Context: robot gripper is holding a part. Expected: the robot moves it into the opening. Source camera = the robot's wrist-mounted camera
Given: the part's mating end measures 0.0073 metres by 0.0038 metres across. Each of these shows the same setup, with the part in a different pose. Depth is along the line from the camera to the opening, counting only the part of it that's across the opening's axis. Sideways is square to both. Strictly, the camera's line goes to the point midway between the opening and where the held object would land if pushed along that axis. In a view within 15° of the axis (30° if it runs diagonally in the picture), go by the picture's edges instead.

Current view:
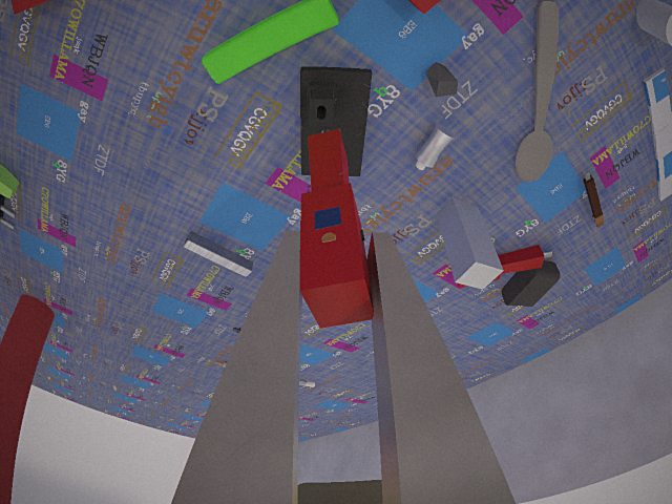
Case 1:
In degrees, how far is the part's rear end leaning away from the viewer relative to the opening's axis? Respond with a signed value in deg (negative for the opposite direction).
-1
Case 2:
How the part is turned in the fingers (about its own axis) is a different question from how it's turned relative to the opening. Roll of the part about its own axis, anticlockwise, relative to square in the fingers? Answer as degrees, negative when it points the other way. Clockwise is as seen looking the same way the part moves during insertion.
16
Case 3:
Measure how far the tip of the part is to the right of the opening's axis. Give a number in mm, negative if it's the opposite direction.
3
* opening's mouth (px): [321, 113]
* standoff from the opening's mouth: 15 mm

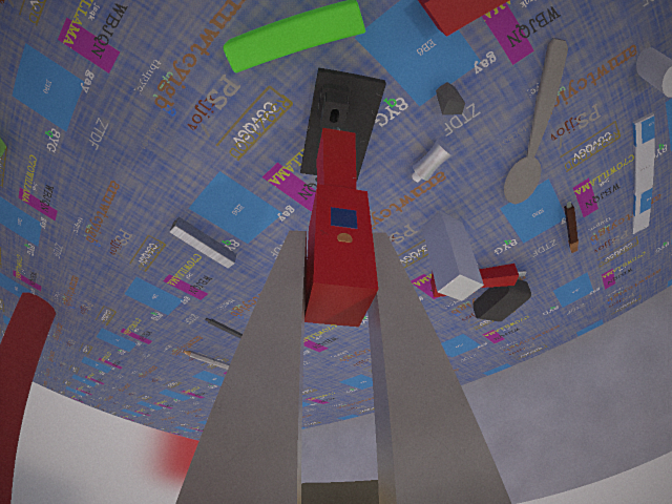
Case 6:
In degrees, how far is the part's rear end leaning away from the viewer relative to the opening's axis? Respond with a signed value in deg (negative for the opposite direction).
0
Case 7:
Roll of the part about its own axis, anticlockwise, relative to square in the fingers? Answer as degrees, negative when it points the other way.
-8
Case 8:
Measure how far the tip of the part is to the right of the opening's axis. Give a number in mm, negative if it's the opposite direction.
0
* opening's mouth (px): [334, 116]
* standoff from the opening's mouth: 17 mm

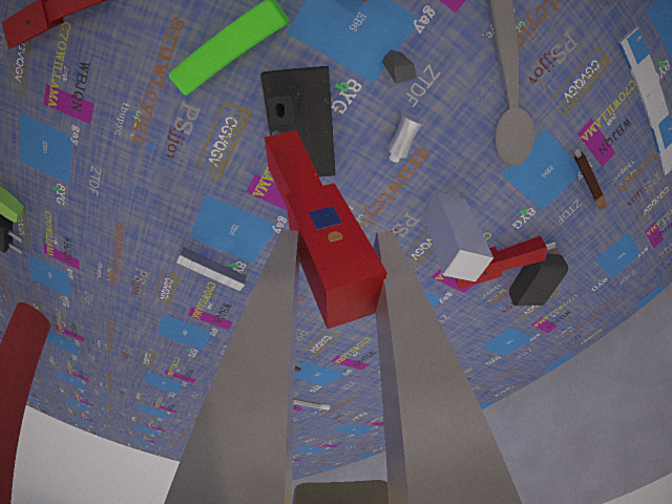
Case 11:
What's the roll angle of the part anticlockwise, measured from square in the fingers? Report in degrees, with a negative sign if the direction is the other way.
2
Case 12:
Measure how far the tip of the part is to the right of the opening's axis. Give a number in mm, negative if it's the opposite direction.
2
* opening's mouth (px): [280, 110]
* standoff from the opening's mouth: 24 mm

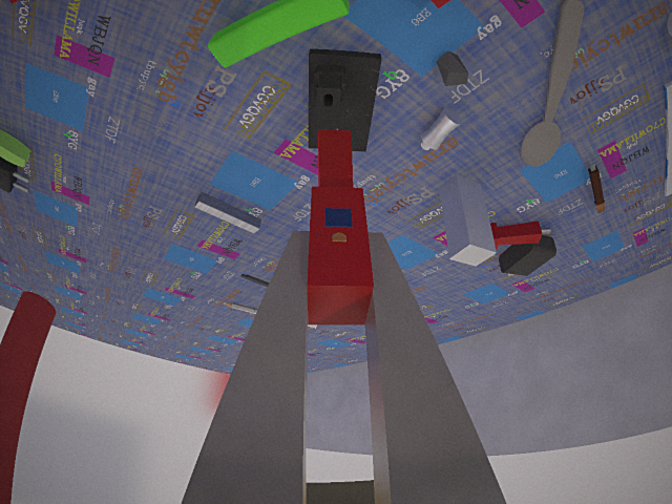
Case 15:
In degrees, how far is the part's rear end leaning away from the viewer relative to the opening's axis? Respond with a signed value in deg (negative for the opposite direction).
-12
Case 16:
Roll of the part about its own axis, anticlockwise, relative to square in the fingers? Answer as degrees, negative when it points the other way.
0
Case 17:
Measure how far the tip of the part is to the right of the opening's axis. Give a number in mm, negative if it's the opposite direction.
4
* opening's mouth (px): [328, 100]
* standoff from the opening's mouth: 20 mm
